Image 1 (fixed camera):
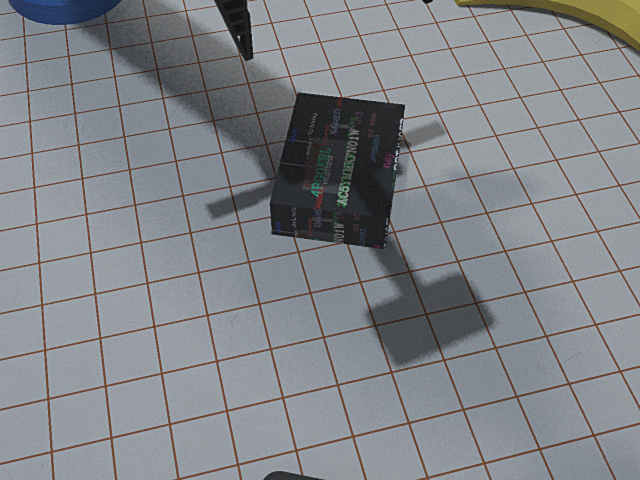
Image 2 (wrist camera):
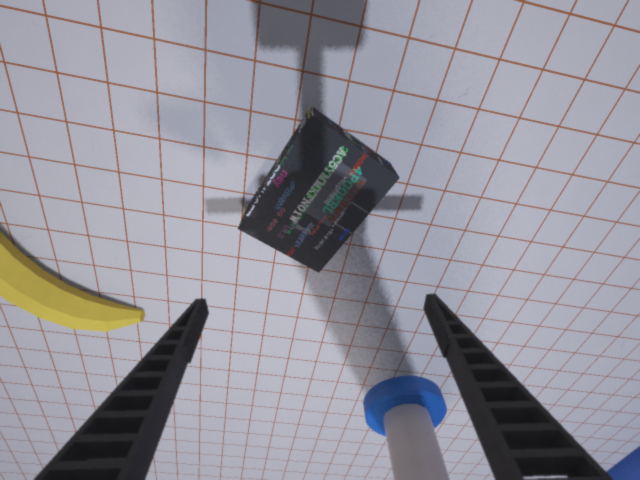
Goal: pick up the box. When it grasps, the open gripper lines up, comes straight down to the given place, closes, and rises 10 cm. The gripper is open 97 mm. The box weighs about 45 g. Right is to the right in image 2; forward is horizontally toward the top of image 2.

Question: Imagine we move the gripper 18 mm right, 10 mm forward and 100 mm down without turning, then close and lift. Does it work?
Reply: No
